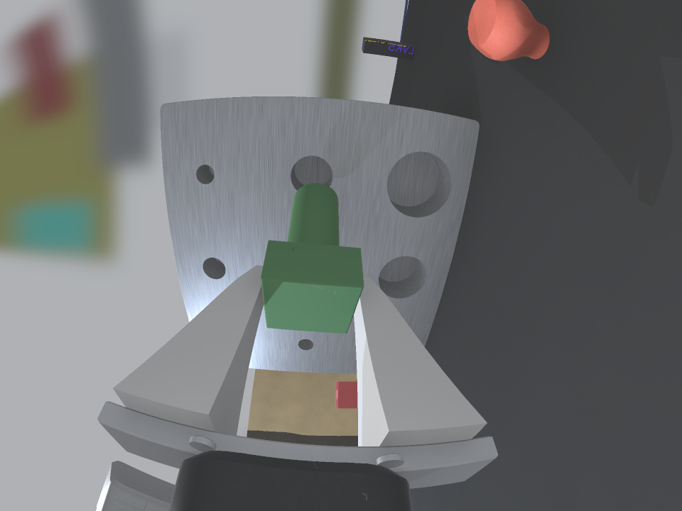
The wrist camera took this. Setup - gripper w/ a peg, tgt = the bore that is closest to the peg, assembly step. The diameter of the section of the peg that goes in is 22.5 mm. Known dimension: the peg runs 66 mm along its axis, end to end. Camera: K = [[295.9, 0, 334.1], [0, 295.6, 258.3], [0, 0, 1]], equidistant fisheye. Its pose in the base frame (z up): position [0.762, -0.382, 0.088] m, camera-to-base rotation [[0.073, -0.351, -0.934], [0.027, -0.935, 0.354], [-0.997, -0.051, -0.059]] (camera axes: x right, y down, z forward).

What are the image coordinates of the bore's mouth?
(311, 176)
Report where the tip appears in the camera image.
(316, 199)
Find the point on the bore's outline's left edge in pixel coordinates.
(290, 176)
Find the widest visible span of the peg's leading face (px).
36
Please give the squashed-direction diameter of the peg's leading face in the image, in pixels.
29
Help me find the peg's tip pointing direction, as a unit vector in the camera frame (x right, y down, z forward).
[-0.01, -0.74, 0.67]
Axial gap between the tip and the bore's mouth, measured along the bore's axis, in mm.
Can't tell exactly from nearly end-on: roughly 0 to 17 mm. A side view would settle it.
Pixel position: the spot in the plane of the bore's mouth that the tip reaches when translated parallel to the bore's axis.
(316, 192)
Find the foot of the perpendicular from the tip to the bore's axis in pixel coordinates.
(310, 181)
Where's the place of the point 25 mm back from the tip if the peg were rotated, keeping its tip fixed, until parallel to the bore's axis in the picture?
(314, 214)
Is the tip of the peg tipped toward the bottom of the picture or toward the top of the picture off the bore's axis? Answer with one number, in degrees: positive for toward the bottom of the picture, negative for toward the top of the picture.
-20.6
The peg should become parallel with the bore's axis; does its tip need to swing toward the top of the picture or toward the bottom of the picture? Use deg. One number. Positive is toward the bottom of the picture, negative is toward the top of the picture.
20.6
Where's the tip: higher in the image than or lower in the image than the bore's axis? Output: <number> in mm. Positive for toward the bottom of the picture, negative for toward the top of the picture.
9.3
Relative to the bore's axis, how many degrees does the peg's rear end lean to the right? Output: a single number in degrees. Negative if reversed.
-1.3
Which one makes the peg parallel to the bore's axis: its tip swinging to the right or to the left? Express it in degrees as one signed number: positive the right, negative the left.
-1.3
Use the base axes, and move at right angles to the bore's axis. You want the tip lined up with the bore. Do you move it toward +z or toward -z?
+z
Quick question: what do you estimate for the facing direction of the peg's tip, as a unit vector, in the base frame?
[-0.36, 0.93, 0.00]
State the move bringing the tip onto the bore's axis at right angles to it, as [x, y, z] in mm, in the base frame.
[6.8, 6.1, 3.3]
